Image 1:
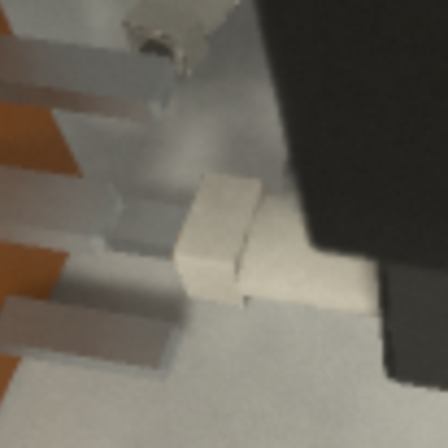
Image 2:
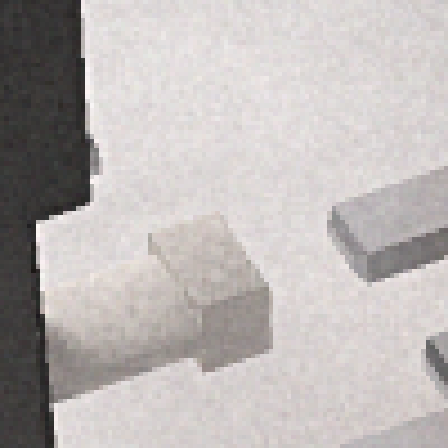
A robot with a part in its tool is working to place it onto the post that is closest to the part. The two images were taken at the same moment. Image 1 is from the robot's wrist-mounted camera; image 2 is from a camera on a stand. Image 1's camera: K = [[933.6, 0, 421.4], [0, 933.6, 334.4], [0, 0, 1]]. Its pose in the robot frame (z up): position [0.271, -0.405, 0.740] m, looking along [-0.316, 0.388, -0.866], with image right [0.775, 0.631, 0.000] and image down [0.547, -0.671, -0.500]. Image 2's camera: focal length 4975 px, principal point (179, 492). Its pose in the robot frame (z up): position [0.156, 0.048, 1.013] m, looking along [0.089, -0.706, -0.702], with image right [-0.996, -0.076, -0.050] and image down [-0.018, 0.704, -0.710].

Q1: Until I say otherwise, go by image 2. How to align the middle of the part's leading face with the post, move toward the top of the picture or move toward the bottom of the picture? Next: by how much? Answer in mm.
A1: 0.0 mm
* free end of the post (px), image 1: (112, 220)
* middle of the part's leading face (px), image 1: (195, 233)
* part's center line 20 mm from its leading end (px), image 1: (337, 256)
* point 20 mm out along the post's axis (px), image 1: (252, 242)
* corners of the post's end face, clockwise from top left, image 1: (119, 195), (123, 206), (106, 246), (101, 235)
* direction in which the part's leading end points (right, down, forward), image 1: [-0.98, -0.16, 0.09]
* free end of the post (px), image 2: (341, 247)
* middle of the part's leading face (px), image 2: (245, 280)
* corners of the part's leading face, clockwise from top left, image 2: (215, 207), (270, 286), (274, 353), (219, 274)
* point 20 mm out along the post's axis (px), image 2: (180, 302)
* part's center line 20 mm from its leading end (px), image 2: (82, 335)
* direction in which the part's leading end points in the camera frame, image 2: [0.91, -0.32, 0.26]
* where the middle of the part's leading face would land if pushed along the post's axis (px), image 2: (341, 247)
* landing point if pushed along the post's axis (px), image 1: (112, 220)
